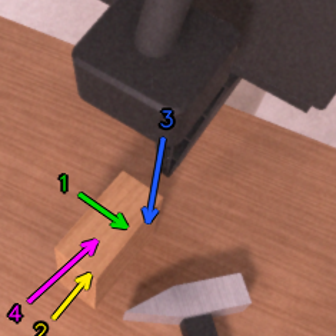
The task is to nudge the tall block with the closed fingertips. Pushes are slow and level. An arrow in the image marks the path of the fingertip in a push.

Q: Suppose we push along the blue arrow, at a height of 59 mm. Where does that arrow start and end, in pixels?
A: From [163, 139] to [148, 221]

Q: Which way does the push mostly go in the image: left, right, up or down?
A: down

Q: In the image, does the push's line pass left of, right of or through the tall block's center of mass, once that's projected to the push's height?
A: Right of it

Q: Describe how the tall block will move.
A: It slides, and turns clockwise by about 20° (seen from above).
